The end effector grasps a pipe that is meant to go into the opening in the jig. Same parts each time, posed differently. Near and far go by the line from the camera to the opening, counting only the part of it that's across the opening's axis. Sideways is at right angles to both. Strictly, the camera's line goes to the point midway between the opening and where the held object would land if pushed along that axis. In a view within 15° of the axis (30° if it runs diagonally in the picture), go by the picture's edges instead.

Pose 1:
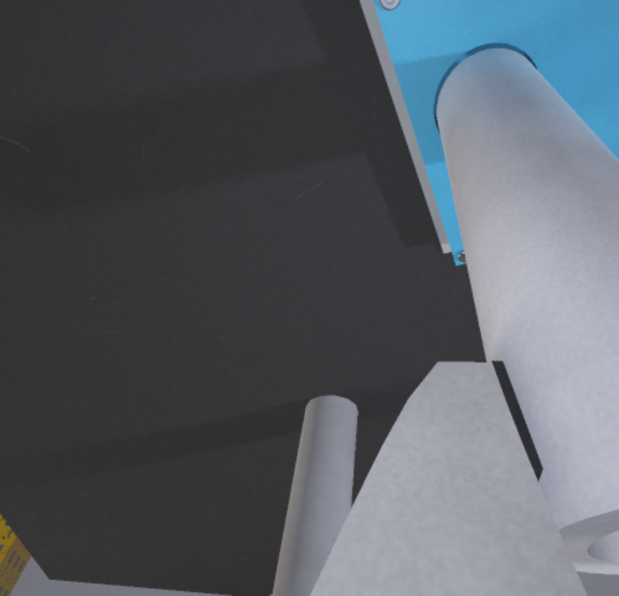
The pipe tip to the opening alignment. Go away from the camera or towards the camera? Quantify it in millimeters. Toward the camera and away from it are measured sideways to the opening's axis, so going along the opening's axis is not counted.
0.0 mm
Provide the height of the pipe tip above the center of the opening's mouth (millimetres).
2.7 mm

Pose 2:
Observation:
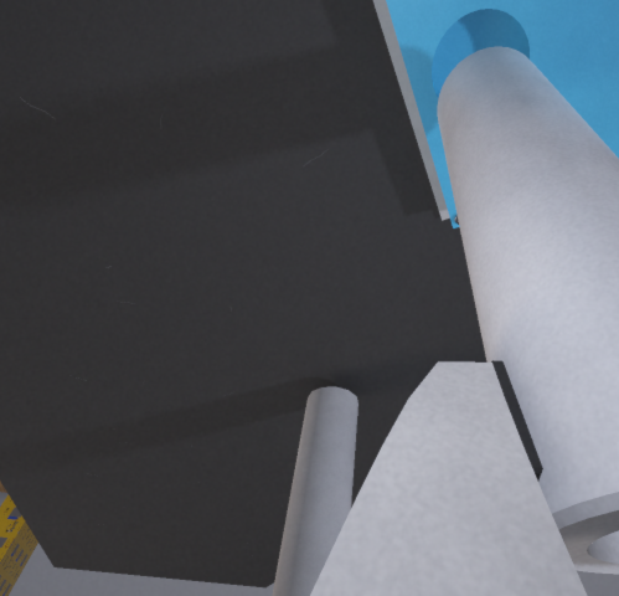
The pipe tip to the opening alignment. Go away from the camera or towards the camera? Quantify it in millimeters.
towards, 4.1 mm
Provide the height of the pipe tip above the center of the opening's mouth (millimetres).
27.6 mm

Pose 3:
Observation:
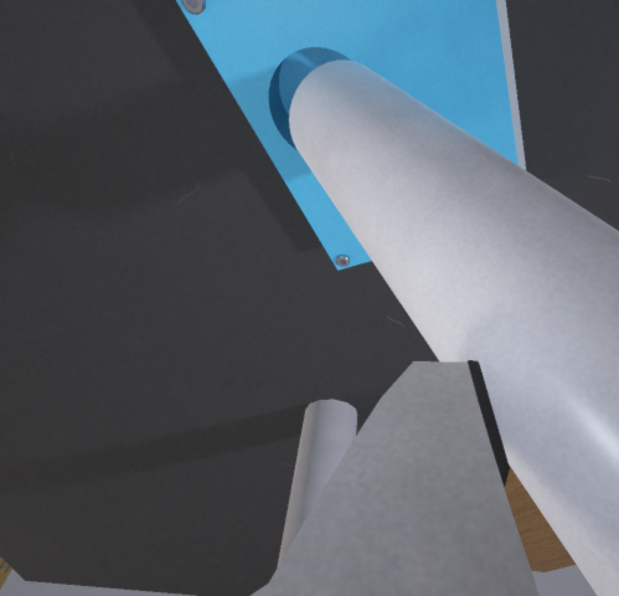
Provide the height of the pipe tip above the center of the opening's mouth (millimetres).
10.1 mm

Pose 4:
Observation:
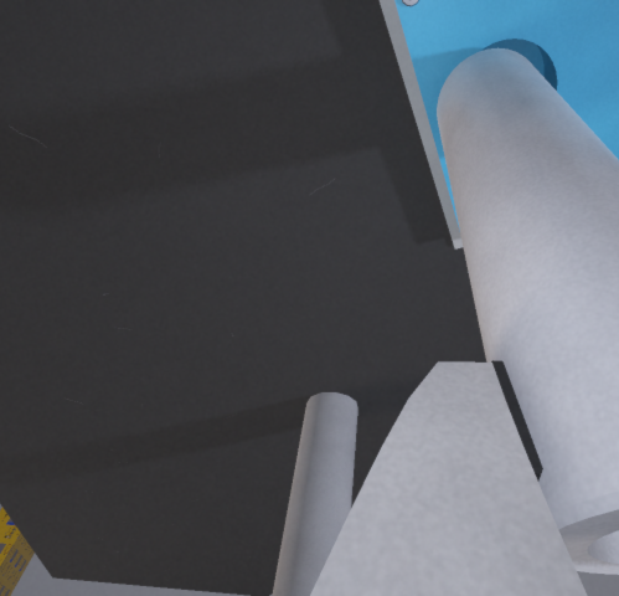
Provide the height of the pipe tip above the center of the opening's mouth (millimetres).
6.1 mm

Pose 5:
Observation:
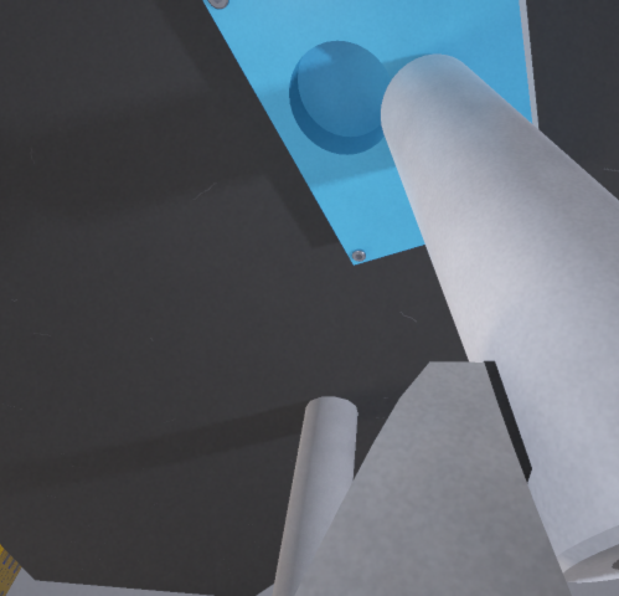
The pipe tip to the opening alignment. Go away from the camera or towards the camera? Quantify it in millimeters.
towards, 0.6 mm
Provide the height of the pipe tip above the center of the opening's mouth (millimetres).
3.2 mm

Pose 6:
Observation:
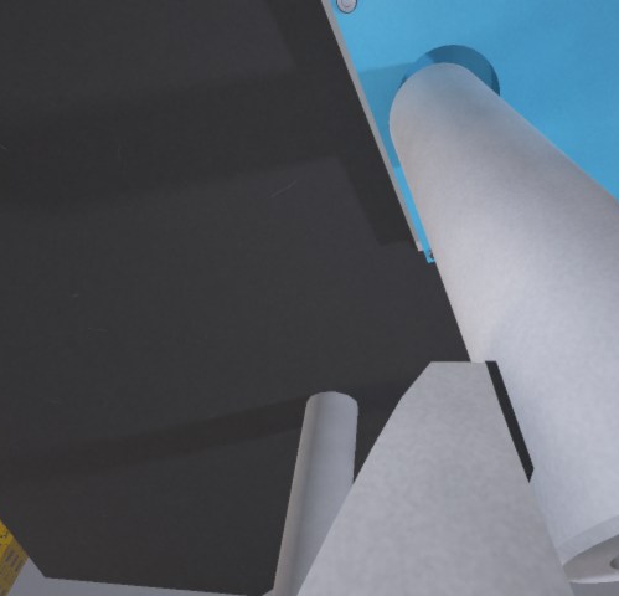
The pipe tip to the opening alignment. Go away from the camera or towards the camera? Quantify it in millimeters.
towards, 1.4 mm
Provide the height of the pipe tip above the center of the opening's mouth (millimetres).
7.7 mm

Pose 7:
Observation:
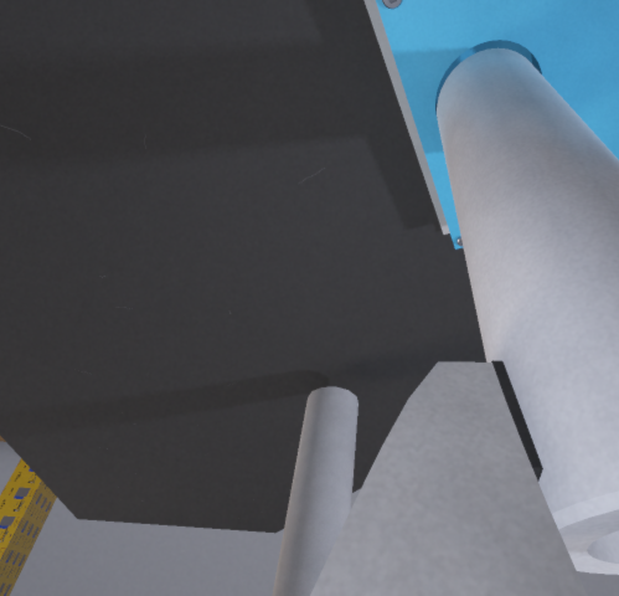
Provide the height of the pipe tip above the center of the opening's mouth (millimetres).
5.1 mm

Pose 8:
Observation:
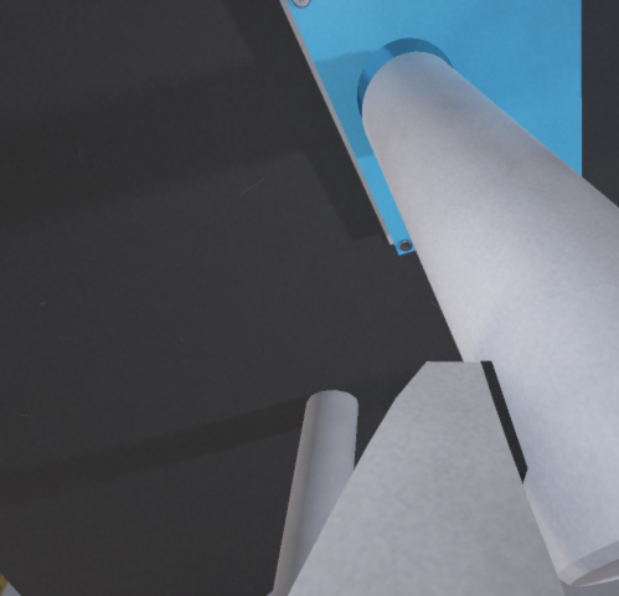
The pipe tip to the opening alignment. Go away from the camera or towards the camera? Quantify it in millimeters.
towards, 0.3 mm
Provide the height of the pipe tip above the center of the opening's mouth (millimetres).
14.6 mm
